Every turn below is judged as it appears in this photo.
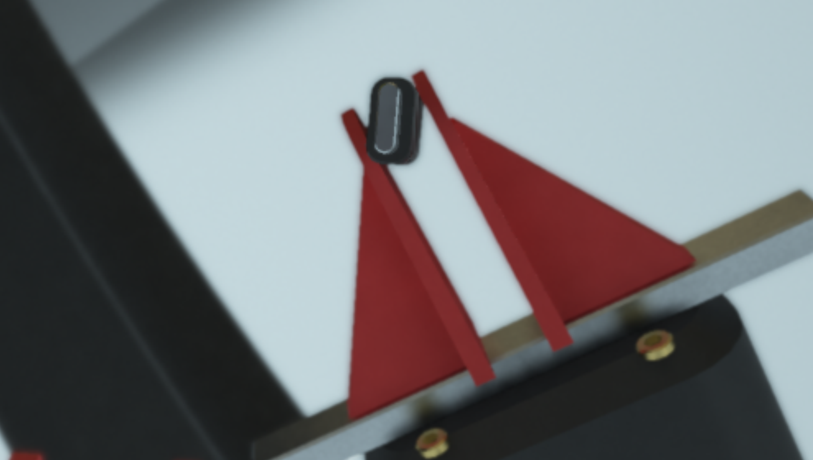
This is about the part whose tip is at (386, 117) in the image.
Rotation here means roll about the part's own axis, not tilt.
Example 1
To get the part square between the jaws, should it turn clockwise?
No
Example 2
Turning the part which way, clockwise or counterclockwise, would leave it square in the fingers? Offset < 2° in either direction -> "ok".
Counterclockwise
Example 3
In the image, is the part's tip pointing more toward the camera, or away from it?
Toward
